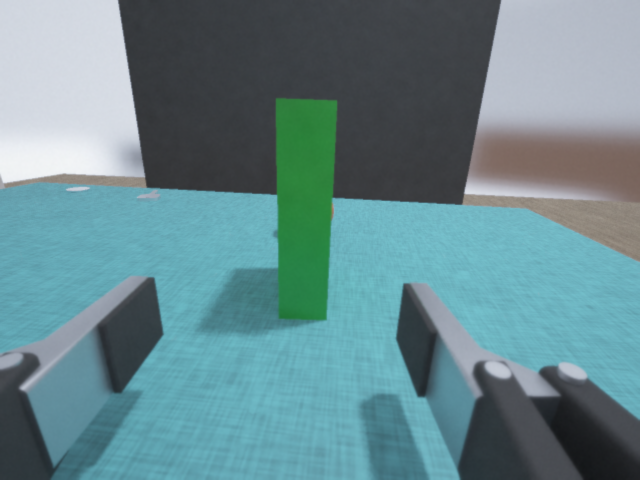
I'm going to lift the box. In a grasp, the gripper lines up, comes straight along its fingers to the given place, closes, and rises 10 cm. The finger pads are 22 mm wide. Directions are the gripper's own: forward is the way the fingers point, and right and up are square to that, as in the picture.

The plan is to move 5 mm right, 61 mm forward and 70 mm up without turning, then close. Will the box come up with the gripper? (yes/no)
yes

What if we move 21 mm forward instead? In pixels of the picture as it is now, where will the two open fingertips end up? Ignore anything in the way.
[184, 277] and [385, 282]

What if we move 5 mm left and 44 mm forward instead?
[192, 254] and [364, 259]
